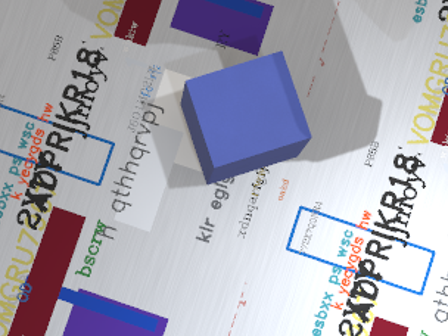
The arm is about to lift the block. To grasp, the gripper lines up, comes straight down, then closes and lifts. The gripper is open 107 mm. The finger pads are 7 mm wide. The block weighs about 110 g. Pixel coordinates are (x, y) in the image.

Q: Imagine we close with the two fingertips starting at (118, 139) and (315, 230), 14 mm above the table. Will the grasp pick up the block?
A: No
